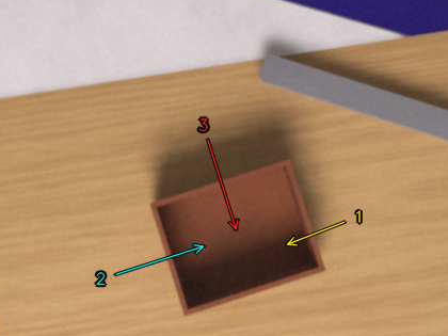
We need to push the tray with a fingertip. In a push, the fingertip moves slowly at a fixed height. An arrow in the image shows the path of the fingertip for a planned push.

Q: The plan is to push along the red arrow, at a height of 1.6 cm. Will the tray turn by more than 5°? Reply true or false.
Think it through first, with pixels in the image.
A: The push goes from (207, 139) to (236, 229).
In the image, it goes mostly down.
The center of mass is at (236, 234).
The push's line passes through the center of mass.
Pushing down, through the center of mass, slides it with almost no turn.
Answer: false
